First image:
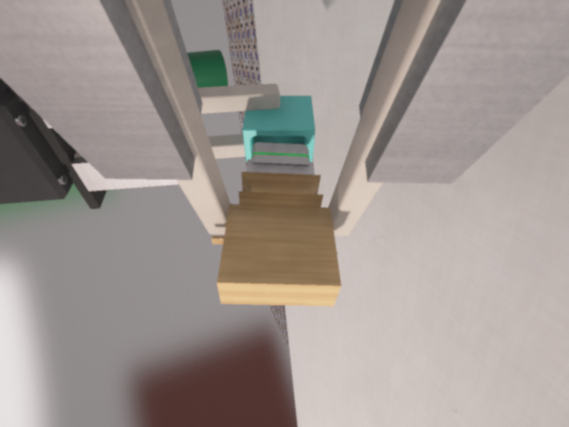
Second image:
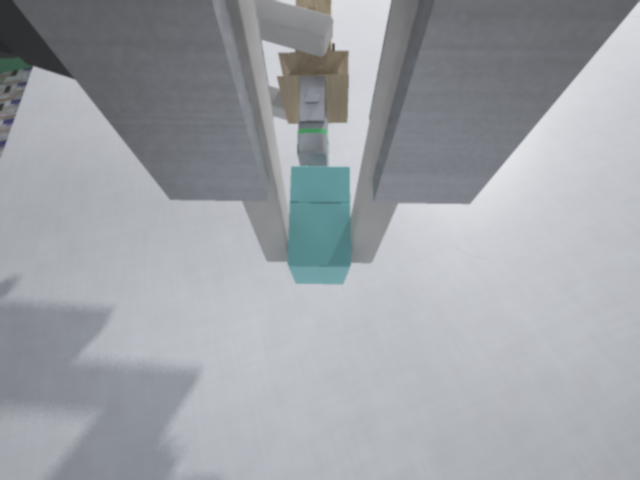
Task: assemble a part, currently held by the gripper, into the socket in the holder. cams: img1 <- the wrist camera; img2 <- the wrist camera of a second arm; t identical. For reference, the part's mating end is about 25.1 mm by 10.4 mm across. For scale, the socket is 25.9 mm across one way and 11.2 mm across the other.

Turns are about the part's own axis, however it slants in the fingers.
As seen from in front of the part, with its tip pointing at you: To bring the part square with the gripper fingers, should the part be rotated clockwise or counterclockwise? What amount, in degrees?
2° clockwise
